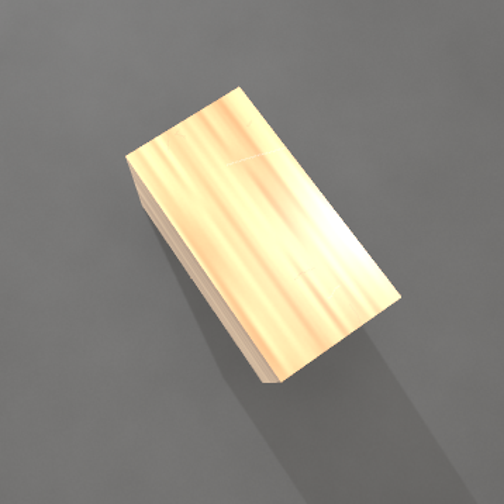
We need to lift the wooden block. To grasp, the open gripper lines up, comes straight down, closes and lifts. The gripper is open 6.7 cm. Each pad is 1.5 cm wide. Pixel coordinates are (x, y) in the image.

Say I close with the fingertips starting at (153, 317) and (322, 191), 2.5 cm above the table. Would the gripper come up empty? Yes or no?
No
